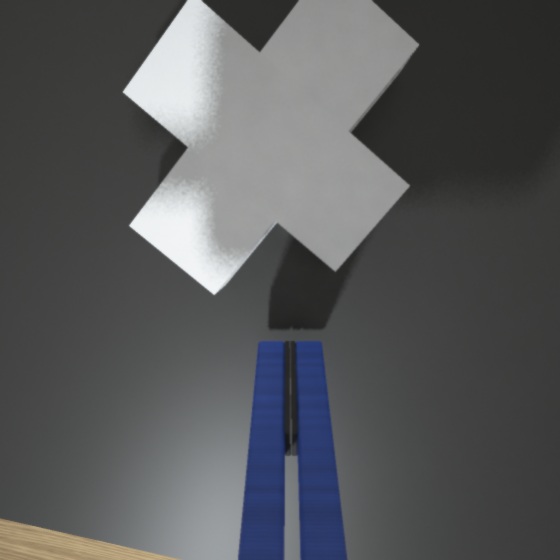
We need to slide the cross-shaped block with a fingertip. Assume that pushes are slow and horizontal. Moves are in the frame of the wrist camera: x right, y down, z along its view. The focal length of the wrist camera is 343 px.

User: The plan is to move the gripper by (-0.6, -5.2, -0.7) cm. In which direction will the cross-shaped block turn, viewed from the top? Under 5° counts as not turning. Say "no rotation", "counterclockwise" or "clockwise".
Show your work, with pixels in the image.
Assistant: The push goes from (290, 352) to (269, 175).
In the image, it goes mostly up.
The center of mass is at (269, 147).
The push's line passes through the center of mass.
Pushing up, through the center of mass, slides it with almost no turn.
Answer: no rotation
